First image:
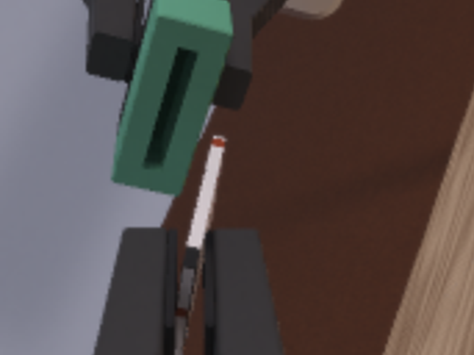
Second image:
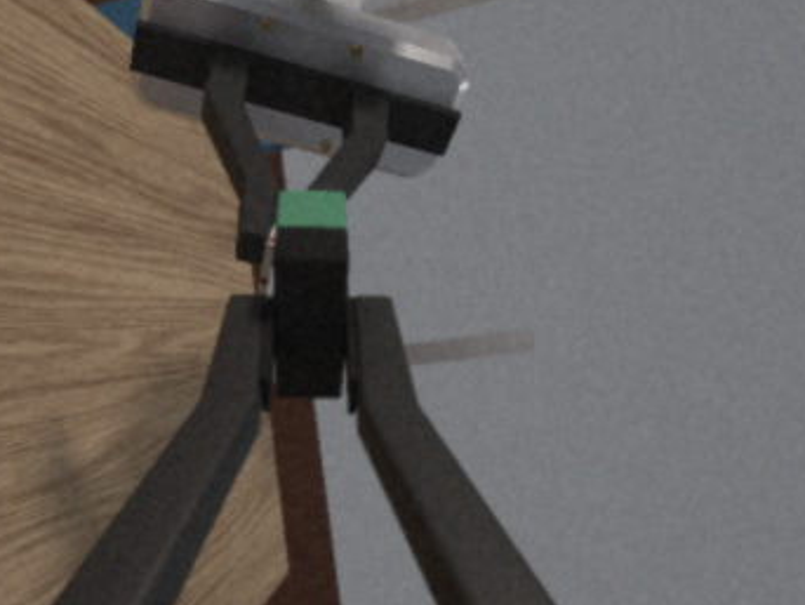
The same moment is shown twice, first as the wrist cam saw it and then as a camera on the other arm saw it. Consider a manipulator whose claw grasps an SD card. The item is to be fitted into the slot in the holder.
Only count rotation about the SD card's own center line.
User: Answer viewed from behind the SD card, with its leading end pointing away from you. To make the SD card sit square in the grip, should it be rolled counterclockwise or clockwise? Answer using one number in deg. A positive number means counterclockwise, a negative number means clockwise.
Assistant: 6

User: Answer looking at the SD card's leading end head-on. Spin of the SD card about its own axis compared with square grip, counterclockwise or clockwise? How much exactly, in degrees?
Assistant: 6° counterclockwise

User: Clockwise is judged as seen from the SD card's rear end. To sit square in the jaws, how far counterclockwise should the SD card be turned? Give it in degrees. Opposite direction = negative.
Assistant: 6

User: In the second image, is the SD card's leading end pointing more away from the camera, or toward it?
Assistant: Toward

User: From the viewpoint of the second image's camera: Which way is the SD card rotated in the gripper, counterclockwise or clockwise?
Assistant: Counterclockwise
